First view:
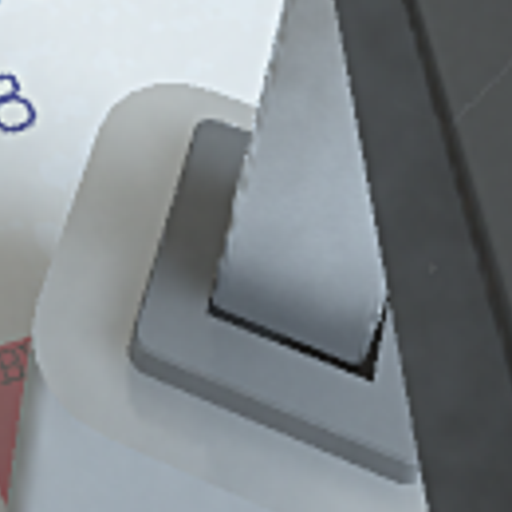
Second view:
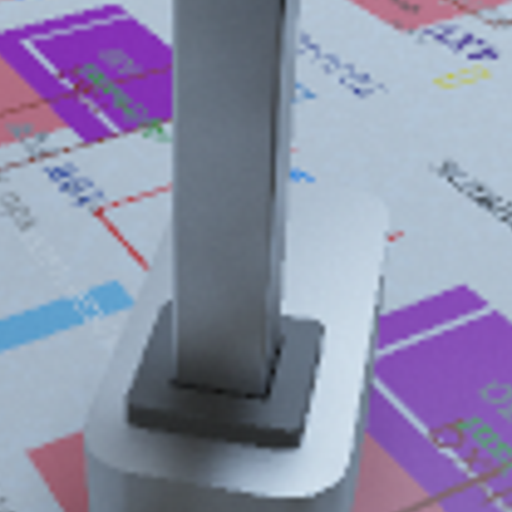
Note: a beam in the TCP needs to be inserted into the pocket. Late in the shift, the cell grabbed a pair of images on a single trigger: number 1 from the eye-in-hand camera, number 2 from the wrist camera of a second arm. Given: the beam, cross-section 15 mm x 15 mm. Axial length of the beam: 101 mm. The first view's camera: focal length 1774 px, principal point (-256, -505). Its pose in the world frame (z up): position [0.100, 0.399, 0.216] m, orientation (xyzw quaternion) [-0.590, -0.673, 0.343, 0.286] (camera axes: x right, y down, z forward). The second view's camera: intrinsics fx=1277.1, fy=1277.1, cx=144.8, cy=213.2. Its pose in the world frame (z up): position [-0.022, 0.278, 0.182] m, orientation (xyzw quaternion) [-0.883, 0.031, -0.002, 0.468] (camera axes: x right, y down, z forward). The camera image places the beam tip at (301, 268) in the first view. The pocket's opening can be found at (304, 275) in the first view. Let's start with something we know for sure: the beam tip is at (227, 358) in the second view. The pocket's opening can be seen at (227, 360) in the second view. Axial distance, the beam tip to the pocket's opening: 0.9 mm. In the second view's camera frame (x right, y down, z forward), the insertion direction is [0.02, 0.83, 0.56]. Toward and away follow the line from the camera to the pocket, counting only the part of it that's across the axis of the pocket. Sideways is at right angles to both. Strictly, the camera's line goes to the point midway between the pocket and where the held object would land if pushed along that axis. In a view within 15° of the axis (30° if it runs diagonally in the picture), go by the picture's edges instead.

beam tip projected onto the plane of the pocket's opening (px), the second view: (227, 362)
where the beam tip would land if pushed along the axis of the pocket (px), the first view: (299, 273)
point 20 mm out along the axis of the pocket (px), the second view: (229, 262)
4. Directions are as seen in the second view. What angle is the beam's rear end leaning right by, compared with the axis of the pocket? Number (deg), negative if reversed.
+1
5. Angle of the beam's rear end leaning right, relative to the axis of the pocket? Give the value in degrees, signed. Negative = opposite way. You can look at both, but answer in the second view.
+1
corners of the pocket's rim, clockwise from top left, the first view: (242, 178), (401, 238), (373, 382), (205, 313)
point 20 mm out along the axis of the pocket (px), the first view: (340, 161)
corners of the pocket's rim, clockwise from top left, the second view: (190, 323), (284, 336), (268, 401), (168, 385)
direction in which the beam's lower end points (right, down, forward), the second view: [0.01, 0.82, 0.57]
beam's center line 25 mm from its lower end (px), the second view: (231, 234)
